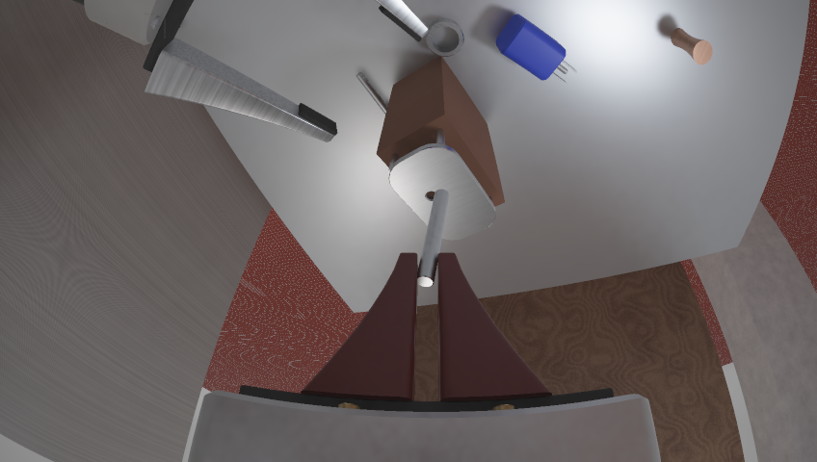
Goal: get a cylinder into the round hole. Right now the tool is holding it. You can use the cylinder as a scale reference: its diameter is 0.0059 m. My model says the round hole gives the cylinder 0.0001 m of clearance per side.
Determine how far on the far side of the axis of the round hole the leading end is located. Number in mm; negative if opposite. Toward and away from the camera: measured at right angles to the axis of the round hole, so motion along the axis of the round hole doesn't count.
-38.2
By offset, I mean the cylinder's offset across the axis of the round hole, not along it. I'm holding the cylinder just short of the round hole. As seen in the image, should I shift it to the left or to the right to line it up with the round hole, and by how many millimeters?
To the left, 4.9 mm
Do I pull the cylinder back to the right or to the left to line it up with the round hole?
left
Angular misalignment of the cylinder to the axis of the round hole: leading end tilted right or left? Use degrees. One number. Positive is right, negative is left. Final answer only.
7
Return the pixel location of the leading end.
[442, 194]
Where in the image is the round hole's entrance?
[431, 196]
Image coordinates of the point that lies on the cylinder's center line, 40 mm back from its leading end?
[426, 272]
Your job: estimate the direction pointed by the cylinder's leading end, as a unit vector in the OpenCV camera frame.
[0.19, -0.70, 0.69]
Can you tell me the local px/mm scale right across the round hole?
1.8
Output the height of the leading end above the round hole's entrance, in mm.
43.0 mm
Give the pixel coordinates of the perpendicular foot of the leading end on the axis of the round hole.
[430, 255]
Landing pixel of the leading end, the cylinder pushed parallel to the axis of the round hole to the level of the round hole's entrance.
[440, 138]
